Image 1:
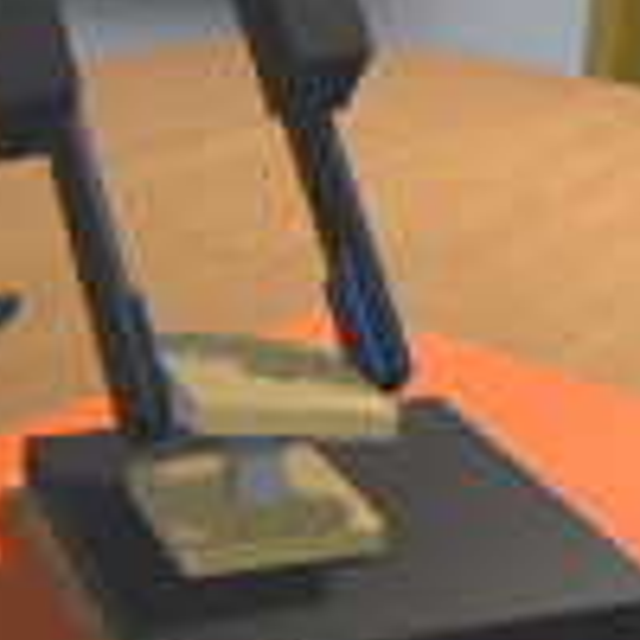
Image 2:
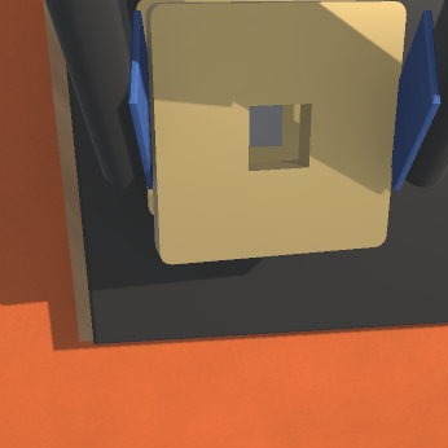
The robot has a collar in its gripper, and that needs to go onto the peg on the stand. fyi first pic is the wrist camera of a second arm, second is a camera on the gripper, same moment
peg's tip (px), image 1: [254, 446]
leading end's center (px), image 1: [261, 397]
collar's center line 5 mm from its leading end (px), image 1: [265, 374]
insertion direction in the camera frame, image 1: [-0.04, 0.86, 0.50]
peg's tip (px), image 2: [256, 120]
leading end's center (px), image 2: [270, 130]
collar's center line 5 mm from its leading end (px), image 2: [278, 136]
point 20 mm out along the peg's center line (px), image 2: [272, 142]
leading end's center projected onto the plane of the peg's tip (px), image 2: [261, 119]
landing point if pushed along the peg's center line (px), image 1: [259, 445]

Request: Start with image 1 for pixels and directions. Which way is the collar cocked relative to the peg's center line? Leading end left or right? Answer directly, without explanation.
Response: left

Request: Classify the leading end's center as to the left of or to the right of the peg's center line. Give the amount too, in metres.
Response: right, 0.001 m

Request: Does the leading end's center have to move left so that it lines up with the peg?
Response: yes
